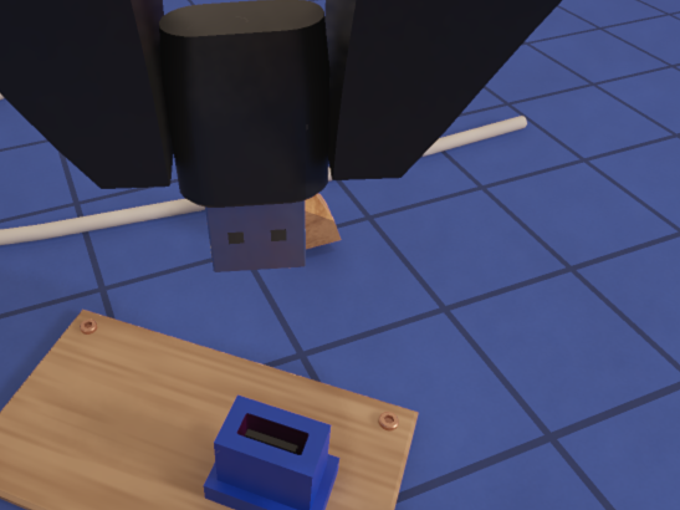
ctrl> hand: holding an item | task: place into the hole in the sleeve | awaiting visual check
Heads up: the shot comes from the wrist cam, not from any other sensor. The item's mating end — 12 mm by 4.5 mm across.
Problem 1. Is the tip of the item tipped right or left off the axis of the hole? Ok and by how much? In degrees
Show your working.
Tip at (259, 259)
30 mm back along its center line: (243, 39)
If it were straight, that would be at (256, 42)
The difference has a component of 13.6 px left
At about 9.75 px/mm, that's 13.6 / 9.75 = 1.4 mm
Its back end leans asin(1.4 / 30) = 3° that way, so its tip points right
So: right, 3 degrees
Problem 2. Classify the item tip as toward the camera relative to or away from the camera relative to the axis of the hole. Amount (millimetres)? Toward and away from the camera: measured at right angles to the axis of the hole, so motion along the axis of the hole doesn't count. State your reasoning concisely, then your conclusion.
Tip at (259, 259), hole at (272, 433)
Gap along the axis ≈ 45.7 mm
Pushed straight in, it lands at (261, 449)
Its miss has a component of 16.2 px toward the camera
Scale that way ≈ 4.94 px/mm
Offset = 16.2 / 4.94 = 3.3 mm
So: toward, 3.3 mm
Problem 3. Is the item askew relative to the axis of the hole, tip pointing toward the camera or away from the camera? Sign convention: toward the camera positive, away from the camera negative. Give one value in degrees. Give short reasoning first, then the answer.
If it were straight, the item would be seen about 47° from end-on
It's seen about 49° from end-on
Its back end leans 49 - 47 = 2° away from the camera, so its tip points toward the camera
So: 2
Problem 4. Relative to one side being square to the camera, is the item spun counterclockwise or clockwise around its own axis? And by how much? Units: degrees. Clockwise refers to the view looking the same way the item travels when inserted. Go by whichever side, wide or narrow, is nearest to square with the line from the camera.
clockwise, 1 degree
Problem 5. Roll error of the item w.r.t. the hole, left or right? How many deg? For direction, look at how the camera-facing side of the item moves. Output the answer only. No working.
right, 23 degrees
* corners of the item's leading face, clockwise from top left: (214, 251), (303, 245), (306, 268), (213, 273)
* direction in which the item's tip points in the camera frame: [0.06, 0.77, 0.63]
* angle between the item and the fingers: 7 degrees
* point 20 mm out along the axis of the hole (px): (273, 363)
